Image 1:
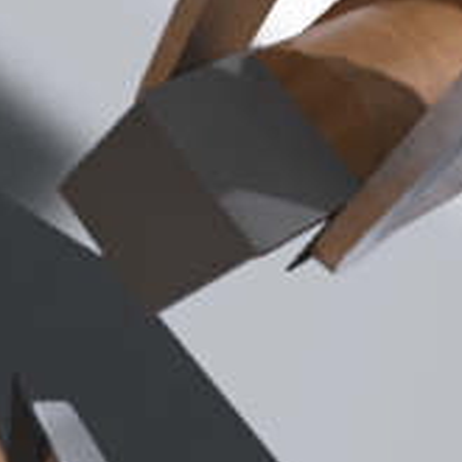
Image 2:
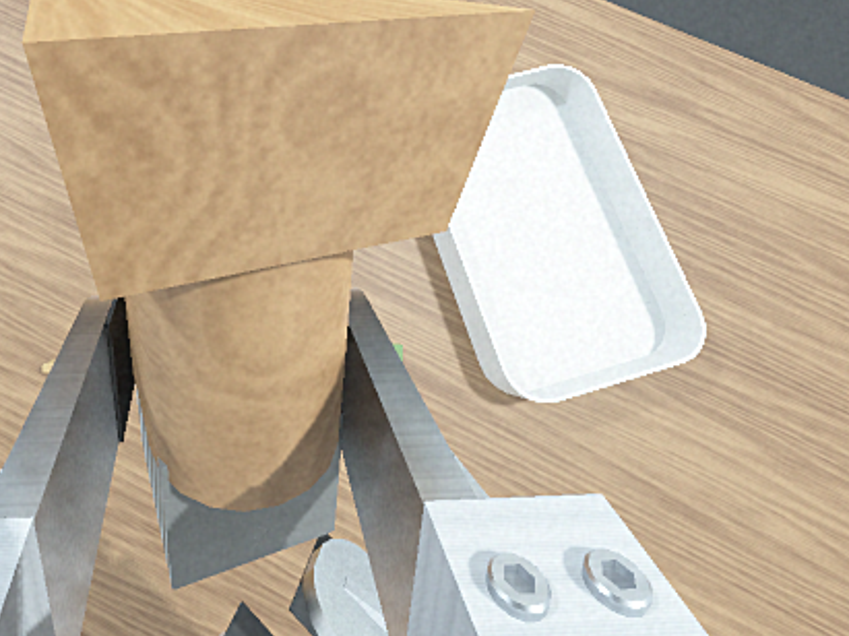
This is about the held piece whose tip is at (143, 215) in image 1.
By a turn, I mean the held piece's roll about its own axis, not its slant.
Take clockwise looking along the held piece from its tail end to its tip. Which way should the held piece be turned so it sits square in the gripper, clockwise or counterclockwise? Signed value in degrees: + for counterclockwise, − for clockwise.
-16.7

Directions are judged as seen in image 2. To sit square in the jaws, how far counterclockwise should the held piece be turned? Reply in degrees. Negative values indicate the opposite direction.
-16.7
